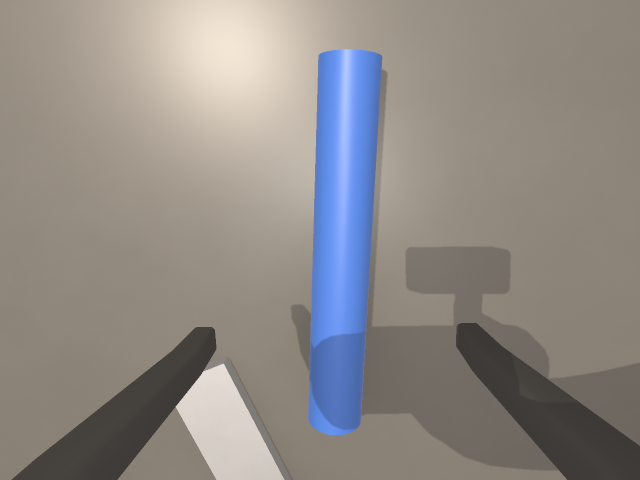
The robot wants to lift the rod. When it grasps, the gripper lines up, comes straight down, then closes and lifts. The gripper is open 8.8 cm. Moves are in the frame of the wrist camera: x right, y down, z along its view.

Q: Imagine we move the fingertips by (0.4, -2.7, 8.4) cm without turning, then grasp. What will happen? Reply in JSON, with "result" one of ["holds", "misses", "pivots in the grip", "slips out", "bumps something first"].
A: {"result": "holds"}
